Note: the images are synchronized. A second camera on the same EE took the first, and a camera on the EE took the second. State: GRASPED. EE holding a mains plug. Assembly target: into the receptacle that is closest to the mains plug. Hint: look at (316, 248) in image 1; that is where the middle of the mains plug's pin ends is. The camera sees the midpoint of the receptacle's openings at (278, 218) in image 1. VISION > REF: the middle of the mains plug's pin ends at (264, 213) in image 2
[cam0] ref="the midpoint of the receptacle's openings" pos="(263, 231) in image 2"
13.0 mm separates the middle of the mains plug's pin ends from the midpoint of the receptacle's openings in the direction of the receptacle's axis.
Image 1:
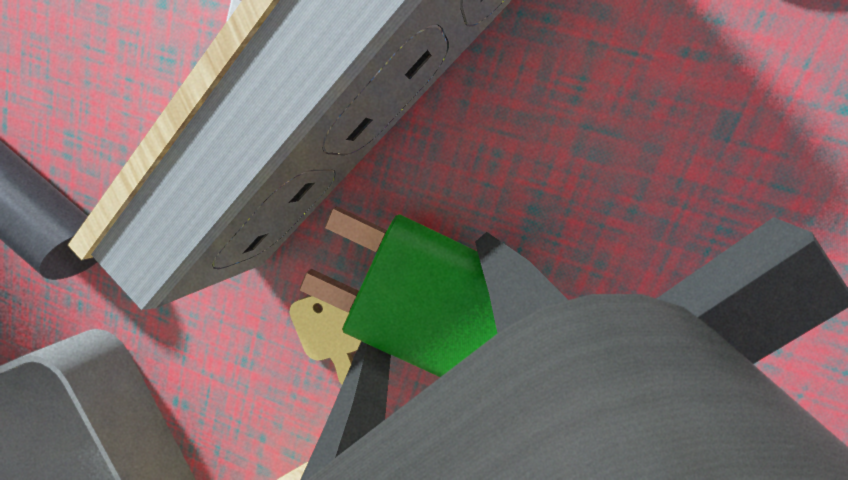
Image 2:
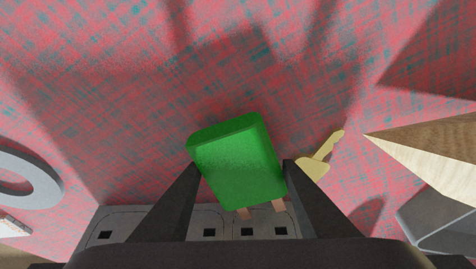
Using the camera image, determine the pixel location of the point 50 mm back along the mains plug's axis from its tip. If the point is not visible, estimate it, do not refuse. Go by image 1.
(465, 318)
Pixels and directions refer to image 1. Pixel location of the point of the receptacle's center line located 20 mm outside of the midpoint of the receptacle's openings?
(324, 269)
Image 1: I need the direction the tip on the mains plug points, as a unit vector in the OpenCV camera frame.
[-0.90, -0.43, -0.05]
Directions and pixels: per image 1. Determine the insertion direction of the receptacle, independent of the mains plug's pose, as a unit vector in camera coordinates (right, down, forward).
[-0.67, -0.74, 0.00]
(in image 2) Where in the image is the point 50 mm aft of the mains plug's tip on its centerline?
(233, 152)
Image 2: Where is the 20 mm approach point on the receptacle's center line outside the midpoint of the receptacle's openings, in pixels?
(265, 214)
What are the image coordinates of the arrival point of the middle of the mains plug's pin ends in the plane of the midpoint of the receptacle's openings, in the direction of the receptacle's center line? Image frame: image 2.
(263, 223)
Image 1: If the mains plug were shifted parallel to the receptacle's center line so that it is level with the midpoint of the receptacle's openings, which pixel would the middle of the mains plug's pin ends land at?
(287, 216)
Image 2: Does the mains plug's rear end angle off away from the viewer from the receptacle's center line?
Yes
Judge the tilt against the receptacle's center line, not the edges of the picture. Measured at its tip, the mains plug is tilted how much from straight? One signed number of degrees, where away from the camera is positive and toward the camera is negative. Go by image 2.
-5°
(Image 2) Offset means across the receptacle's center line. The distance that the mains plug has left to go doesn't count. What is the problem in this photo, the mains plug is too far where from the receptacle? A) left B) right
A
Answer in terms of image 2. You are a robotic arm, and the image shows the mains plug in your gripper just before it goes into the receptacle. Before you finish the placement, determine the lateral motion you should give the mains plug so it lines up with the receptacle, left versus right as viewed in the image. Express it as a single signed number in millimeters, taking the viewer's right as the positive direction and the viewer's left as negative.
+0.9 mm
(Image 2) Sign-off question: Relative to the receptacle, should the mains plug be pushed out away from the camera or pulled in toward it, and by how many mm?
In toward the camera, 4.8 mm
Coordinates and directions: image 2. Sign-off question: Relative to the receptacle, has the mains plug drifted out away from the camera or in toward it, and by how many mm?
Out away from the camera, 4.8 mm
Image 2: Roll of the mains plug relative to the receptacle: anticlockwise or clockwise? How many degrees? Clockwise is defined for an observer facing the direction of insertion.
0°
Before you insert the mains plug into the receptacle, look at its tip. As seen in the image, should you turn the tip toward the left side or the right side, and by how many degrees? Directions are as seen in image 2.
The left side, 22 degrees
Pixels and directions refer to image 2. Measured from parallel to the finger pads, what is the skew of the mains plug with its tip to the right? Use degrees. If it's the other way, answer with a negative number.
20
